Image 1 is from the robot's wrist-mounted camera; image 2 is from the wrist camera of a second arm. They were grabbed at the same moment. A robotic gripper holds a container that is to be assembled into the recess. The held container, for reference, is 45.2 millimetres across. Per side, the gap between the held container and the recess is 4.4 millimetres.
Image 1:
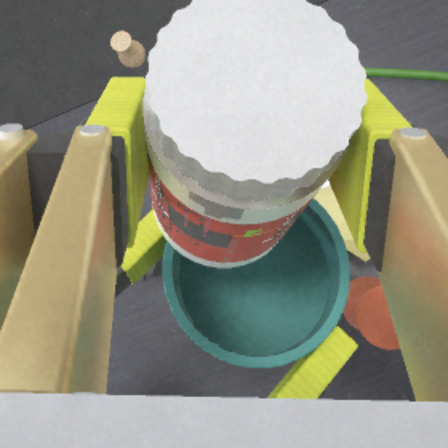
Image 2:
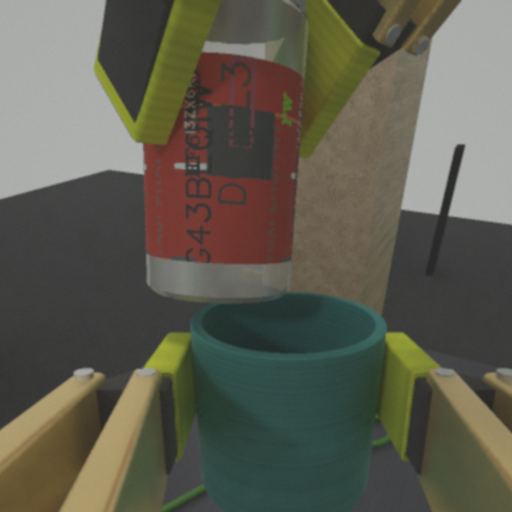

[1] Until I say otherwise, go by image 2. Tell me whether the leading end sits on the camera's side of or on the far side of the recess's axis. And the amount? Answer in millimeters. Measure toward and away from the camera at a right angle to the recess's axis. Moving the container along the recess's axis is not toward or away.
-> Far side, 8.5 mm
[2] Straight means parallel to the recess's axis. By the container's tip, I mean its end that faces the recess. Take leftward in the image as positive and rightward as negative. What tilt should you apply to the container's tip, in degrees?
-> -3°
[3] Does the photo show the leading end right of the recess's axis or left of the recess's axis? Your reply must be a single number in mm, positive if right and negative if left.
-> -21.7
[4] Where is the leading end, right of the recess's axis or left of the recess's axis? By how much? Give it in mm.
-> Left, 21.7 mm
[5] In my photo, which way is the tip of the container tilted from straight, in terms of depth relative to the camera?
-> Toward the camera
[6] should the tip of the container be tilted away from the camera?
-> yes
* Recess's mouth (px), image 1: x=255, y=266
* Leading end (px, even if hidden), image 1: x=221, y=198
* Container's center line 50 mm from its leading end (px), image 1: x=237, y=143
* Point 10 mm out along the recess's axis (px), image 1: x=255, y=262
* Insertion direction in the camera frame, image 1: [0.08, 0.37, 0.93]
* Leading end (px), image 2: x=219, y=290
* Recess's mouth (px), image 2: x=287, y=318
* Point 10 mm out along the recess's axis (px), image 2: x=288, y=287
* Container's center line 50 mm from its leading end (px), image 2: x=223, y=117
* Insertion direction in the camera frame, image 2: [0.00, 0.91, 0.42]
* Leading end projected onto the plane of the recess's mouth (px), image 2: x=220, y=310
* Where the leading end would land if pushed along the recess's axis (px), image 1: x=222, y=203
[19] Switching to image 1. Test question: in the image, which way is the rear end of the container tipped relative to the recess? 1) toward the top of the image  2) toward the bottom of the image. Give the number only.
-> 1
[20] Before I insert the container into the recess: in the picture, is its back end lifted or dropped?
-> Lifted
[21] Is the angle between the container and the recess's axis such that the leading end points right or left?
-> Left
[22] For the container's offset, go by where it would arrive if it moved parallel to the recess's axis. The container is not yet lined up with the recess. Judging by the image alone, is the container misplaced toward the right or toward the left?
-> Toward the left
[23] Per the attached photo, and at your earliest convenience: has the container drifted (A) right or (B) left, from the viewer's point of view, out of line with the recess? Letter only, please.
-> B
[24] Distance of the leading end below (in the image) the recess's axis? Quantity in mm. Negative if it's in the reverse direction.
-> -20.9
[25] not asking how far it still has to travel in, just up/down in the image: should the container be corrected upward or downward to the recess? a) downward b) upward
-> a
